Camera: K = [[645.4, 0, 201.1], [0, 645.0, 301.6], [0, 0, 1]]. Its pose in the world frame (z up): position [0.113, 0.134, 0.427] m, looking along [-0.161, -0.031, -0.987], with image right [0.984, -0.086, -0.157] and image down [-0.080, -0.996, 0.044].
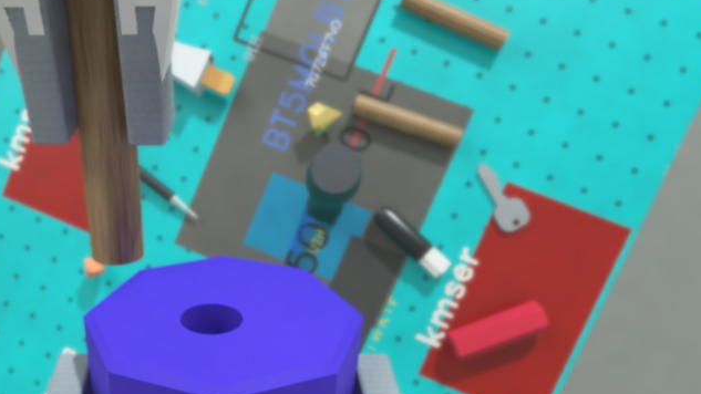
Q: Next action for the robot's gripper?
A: Shift the grasped dowel 0.0191 m to the right and 0.0284 m toward the viewer. Then slide it straight in.
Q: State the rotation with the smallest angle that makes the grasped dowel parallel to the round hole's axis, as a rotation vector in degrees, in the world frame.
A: [0, 0, 0]
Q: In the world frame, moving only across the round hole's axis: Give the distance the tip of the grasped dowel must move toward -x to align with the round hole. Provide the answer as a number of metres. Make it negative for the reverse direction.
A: -0.0237
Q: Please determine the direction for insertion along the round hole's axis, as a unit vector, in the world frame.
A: [-0.13, -0.90, -0.42]
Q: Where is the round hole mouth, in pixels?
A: [211, 318]
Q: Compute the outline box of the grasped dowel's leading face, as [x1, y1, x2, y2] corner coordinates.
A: [91, 244, 144, 265]
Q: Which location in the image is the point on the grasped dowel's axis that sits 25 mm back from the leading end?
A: [109, 147]
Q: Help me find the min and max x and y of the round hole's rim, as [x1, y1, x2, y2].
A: [180, 303, 242, 334]
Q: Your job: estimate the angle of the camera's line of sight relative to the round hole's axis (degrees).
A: 61
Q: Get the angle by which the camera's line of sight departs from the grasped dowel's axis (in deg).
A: 67
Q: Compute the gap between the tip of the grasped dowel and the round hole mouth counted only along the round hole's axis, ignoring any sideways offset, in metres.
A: 0.0021
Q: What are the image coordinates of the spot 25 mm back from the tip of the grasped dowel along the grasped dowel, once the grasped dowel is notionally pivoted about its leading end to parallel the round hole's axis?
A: [109, 147]
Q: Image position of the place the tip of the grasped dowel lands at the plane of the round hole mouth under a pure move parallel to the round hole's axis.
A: [118, 263]
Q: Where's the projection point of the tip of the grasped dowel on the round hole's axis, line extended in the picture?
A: [211, 308]
